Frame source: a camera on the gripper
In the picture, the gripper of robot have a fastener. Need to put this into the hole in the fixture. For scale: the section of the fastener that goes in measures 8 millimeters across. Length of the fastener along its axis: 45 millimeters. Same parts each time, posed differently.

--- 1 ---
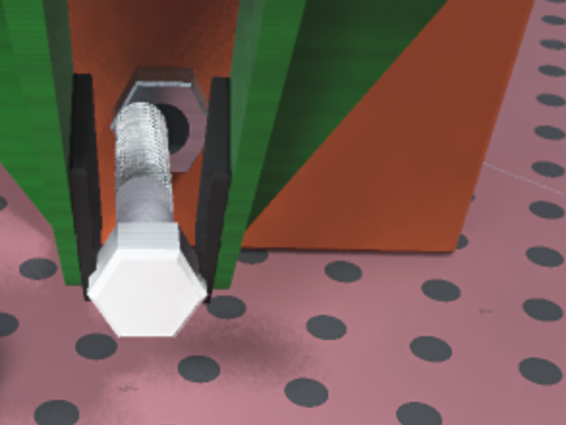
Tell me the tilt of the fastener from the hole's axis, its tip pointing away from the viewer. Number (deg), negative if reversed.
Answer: 0
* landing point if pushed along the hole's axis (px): [140, 126]

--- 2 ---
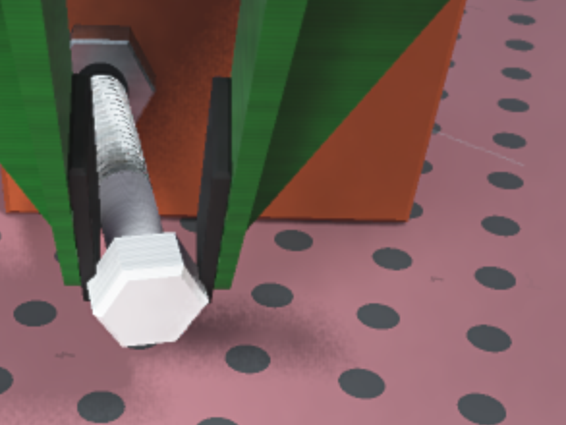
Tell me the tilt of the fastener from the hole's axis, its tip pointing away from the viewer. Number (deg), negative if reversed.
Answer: -7
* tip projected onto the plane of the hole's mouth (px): [101, 90]
